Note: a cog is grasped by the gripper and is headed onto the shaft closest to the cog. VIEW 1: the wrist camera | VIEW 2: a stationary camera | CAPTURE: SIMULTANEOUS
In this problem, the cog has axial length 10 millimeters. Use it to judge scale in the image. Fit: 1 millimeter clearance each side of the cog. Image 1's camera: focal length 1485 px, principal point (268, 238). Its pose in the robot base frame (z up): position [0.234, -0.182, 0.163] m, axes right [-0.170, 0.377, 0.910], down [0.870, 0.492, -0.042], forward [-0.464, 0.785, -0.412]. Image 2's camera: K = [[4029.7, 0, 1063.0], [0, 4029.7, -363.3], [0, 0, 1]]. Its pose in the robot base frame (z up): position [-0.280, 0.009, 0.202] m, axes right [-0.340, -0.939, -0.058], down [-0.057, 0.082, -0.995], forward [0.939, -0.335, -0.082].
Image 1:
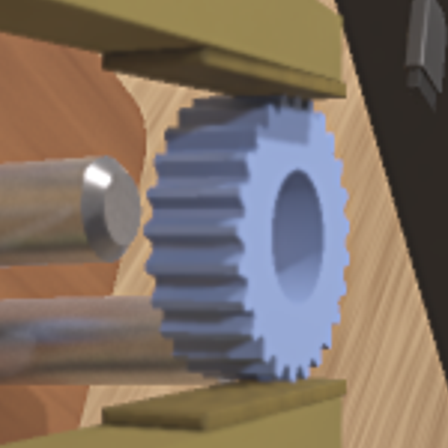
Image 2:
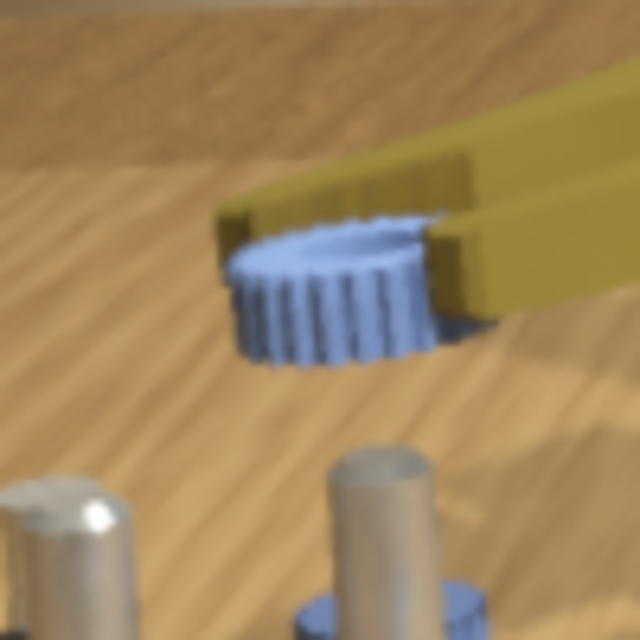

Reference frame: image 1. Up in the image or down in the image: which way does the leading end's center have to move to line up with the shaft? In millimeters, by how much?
up, 4 mm
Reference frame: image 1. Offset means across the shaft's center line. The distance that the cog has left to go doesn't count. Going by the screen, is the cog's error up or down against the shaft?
The error is down on the screen.
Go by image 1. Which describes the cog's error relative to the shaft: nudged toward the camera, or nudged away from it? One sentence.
It's nudged toward the camera.
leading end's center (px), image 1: (211, 237)
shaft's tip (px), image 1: (122, 208)
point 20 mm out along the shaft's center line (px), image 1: (288, 198)
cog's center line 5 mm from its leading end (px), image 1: (254, 237)
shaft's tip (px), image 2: (378, 454)
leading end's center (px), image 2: (370, 333)
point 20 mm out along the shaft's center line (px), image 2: (365, 275)
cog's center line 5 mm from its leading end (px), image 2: (366, 289)
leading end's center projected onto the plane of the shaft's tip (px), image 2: (378, 442)
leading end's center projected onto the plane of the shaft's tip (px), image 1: (109, 241)
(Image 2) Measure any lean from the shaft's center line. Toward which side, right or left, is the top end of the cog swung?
left
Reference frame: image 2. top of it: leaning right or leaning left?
left
